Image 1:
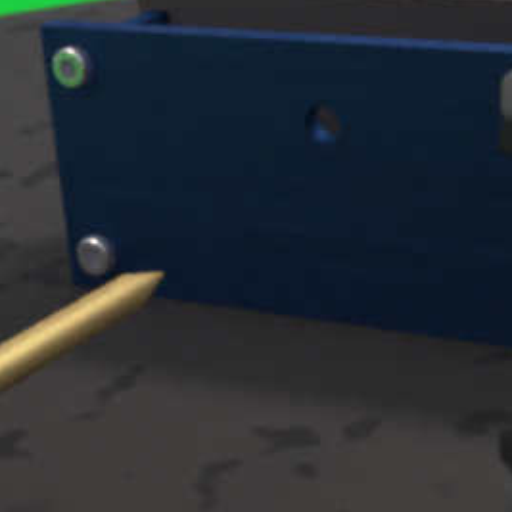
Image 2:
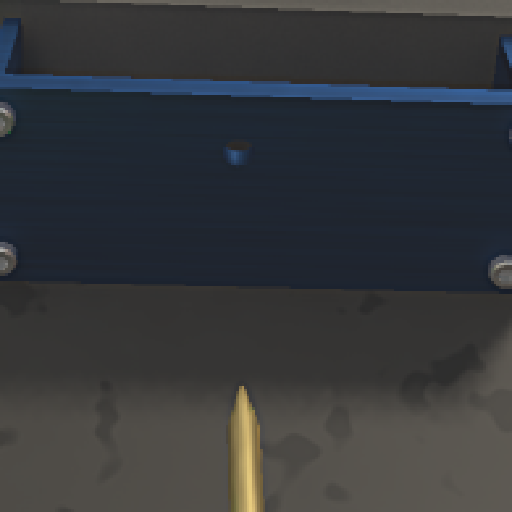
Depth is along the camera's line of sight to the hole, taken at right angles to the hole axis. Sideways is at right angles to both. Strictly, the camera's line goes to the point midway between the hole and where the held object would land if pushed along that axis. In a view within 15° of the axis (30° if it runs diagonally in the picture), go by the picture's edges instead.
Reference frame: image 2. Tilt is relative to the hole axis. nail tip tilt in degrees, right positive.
-2

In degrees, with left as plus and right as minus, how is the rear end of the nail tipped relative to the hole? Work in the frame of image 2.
-2°

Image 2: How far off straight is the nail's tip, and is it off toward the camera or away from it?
3°, away from the camera

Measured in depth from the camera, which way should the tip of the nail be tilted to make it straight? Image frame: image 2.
Toward the camera

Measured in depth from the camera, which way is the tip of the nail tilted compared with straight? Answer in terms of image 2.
Away from the camera

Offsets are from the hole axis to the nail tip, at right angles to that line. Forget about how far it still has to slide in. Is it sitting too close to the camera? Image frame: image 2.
No

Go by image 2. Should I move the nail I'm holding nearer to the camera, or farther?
I should move it nearer.

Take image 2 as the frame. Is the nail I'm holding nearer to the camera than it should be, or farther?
It's farther than it should be.
